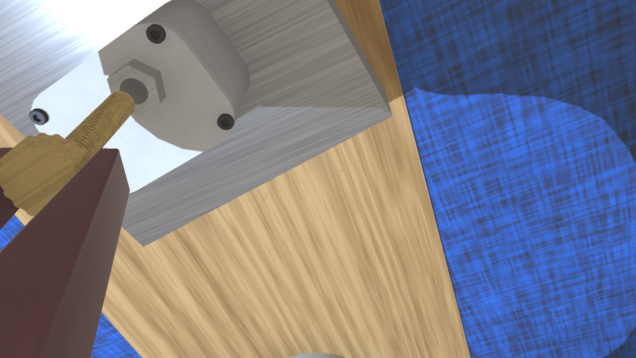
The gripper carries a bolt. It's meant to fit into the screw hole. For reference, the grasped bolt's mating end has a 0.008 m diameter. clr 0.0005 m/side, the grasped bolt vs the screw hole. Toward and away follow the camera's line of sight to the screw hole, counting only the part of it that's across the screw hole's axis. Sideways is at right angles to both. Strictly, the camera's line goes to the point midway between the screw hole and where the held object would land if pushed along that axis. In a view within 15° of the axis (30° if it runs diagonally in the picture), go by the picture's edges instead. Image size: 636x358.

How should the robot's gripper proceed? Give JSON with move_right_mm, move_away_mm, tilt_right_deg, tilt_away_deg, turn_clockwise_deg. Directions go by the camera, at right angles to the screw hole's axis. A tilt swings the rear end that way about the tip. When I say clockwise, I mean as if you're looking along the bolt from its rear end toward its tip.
{"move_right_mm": 0.2, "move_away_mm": 0.1, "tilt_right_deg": 0, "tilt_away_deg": 0, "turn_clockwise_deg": 0}
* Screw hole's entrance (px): (134, 91)
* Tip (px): (122, 102)
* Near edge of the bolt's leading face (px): (130, 94)
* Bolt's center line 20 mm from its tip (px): (93, 133)
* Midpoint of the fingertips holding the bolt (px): (69, 167)
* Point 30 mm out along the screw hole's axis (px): (93, 134)
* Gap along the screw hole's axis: 9 mm
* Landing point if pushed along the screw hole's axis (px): (133, 91)
